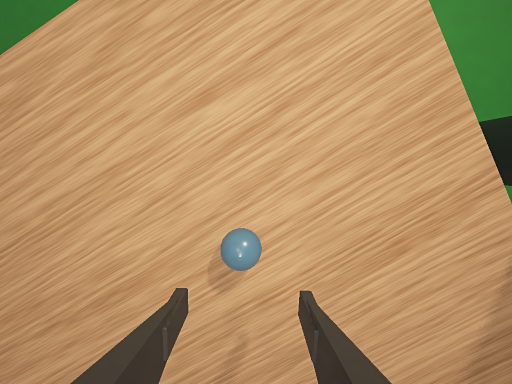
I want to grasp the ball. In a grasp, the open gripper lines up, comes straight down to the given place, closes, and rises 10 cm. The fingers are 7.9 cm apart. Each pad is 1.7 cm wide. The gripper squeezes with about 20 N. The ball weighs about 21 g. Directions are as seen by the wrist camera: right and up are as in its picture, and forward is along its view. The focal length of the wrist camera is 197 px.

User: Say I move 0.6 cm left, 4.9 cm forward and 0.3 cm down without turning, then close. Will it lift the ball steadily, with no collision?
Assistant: No.

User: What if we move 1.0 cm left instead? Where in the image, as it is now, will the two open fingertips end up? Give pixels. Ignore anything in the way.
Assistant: (174, 300) and (284, 303)

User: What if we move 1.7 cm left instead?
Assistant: (164, 300) and (275, 303)
